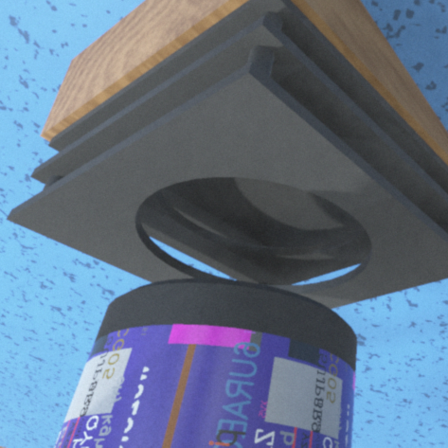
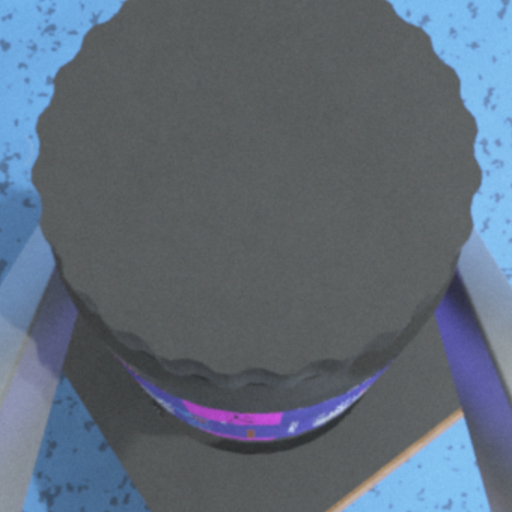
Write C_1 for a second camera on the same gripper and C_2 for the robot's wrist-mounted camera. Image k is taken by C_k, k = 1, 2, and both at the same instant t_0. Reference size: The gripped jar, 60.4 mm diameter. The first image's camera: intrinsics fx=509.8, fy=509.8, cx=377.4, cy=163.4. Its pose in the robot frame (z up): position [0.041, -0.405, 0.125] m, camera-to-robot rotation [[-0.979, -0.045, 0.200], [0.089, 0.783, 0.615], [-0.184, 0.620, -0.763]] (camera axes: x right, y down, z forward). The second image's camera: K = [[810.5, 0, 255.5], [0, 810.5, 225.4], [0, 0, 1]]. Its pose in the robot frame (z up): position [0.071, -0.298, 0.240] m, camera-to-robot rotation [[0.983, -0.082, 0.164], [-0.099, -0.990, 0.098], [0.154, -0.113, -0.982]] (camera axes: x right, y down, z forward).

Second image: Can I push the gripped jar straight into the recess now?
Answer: Yes. It's lined up and straight, so slide it straight in.
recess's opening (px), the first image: (257, 245)
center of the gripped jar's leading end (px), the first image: (237, 327)
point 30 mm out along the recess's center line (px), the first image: (235, 354)
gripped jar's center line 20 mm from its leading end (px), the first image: (219, 414)
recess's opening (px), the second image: (254, 320)
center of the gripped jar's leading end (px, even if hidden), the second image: (255, 304)
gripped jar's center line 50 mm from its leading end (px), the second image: (256, 232)
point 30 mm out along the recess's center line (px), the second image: (254, 290)
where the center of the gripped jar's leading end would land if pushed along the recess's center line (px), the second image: (255, 327)
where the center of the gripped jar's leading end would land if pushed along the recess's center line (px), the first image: (255, 243)
